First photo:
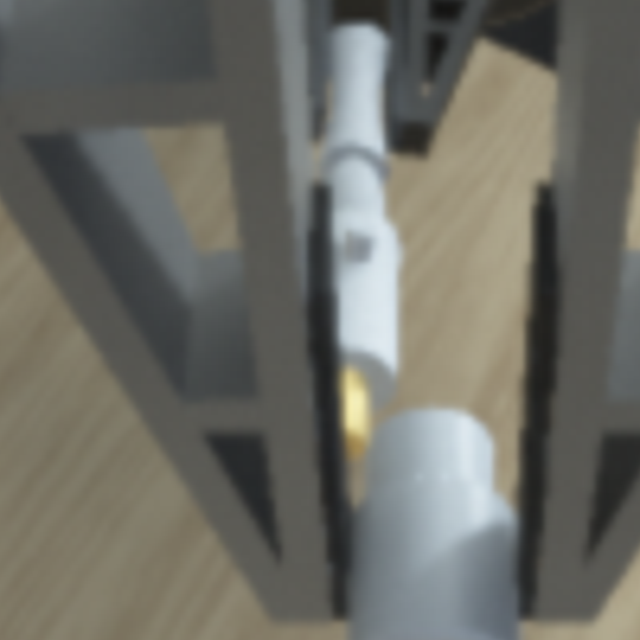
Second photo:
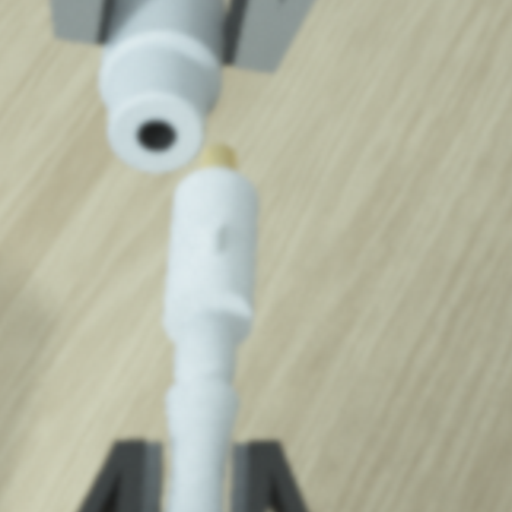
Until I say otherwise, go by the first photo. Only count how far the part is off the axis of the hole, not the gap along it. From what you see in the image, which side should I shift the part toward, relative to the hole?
The right
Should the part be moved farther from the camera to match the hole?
No
